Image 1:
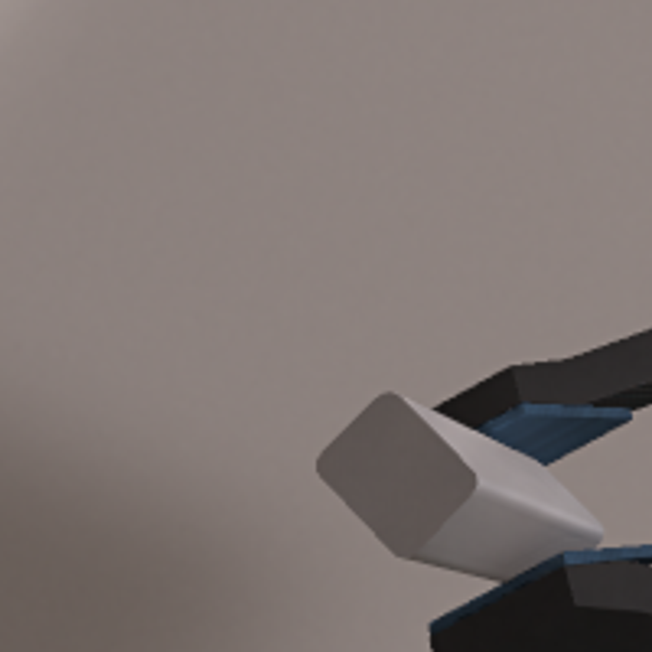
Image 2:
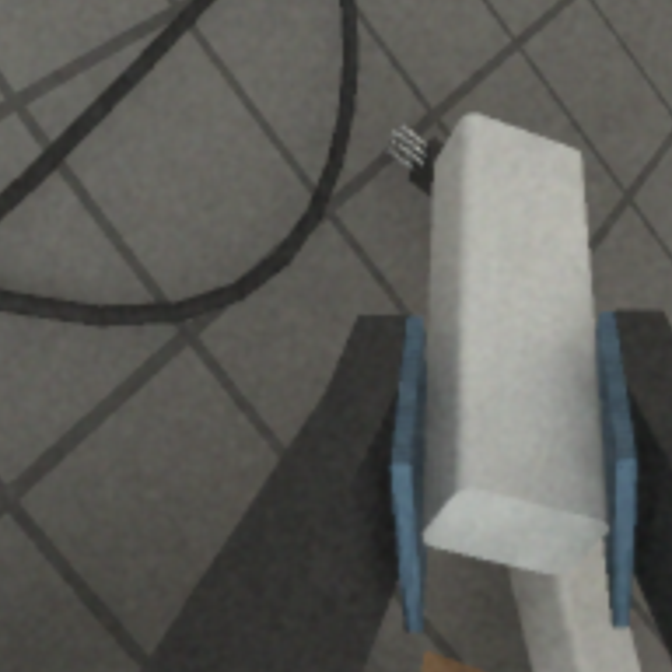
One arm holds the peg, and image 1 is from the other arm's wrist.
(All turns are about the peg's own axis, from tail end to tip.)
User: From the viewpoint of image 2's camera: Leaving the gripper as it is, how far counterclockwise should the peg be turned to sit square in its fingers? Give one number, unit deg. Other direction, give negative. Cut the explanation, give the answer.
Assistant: 27
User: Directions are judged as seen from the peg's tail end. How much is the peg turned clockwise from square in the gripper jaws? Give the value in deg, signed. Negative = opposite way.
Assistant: 27
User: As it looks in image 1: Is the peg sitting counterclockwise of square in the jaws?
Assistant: yes
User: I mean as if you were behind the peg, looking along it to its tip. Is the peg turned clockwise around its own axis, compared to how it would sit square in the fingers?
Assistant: yes
